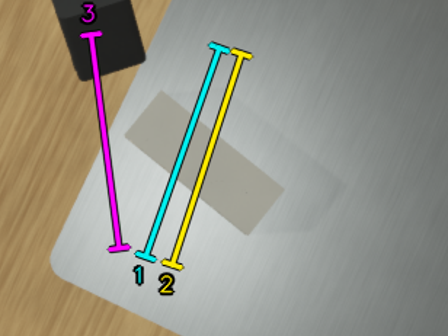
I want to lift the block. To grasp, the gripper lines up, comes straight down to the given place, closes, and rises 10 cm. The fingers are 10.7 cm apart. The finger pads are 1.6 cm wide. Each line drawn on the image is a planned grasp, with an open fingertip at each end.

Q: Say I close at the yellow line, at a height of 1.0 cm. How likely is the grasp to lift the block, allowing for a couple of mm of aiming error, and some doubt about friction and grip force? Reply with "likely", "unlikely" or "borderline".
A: likely
